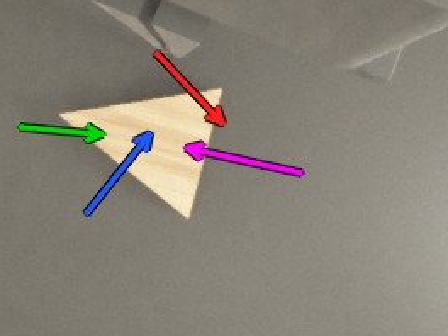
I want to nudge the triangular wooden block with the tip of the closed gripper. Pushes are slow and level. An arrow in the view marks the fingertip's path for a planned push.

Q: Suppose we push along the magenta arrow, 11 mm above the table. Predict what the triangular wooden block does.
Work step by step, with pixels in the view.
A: The push goes from (300, 173) to (187, 148).
In the view, it goes mostly left.
The center of mass is at (156, 140).
The push's line passes through the center of mass.
Pushing left, through the center of mass, slides it with almost no turn.
Answer: It slides along with almost no turn.
